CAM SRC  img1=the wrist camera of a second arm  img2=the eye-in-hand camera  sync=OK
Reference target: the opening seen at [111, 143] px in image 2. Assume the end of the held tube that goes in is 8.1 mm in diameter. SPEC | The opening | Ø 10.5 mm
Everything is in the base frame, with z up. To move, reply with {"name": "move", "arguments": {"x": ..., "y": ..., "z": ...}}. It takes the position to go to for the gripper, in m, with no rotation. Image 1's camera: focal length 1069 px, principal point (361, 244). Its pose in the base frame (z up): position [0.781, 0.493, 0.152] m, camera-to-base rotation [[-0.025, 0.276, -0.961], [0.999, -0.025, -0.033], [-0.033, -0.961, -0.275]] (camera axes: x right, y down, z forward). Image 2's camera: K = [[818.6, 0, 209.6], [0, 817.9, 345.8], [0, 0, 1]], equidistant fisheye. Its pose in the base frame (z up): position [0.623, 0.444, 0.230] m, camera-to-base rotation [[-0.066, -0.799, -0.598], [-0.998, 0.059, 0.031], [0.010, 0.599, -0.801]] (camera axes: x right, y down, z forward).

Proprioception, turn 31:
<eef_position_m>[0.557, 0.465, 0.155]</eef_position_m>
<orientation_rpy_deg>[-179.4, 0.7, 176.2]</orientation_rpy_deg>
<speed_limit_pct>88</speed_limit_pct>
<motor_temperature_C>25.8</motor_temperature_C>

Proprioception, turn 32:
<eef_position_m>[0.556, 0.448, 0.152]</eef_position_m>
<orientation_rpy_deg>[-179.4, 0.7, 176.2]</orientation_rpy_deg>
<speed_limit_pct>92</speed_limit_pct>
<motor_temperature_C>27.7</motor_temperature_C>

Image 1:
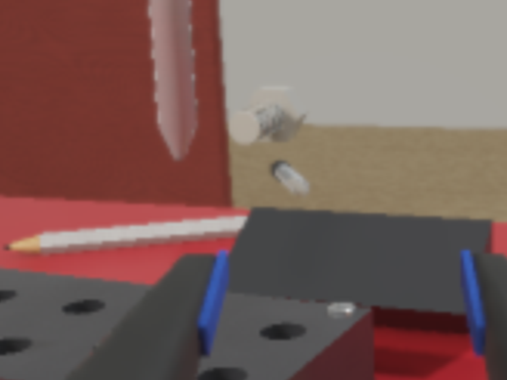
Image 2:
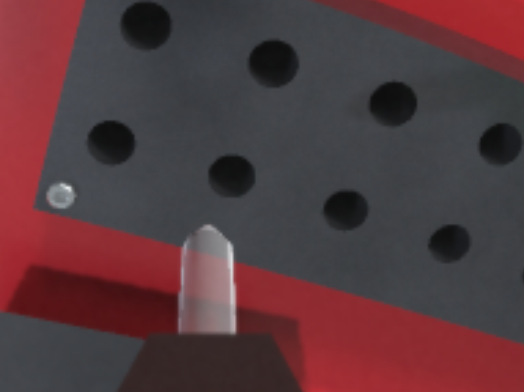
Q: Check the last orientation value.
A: [-179.4, 0.7, 176.2]
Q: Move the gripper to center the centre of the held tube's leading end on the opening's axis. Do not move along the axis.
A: {"name": "move", "arguments": {"x": 0.557, "y": 0.468, "z": 0.152}}
